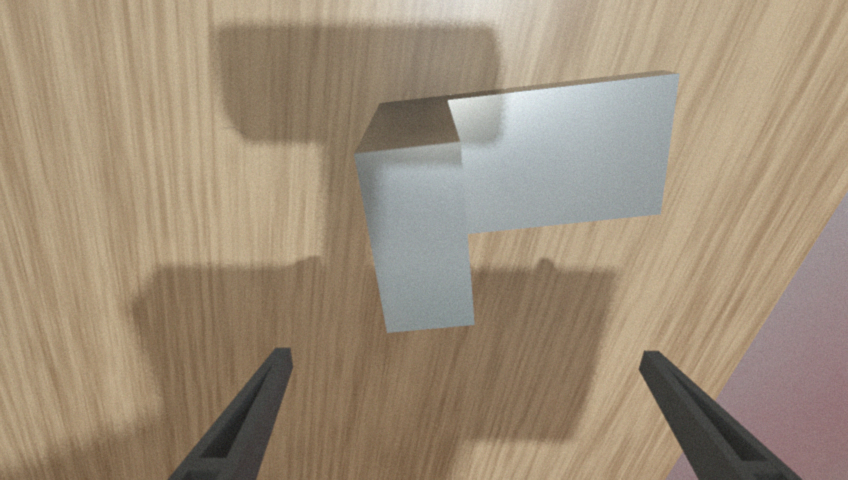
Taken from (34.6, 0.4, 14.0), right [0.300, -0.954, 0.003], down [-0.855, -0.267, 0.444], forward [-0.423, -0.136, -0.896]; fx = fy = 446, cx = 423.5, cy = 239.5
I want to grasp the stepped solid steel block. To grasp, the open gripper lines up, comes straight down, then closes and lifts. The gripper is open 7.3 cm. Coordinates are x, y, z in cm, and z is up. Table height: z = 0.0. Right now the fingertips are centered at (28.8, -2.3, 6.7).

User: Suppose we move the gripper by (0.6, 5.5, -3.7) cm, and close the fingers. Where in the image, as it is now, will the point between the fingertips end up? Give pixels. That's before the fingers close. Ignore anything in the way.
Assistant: (264, 197)

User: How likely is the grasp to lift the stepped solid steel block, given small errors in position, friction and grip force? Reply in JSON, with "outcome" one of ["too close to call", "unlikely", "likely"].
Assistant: {"outcome": "unlikely"}
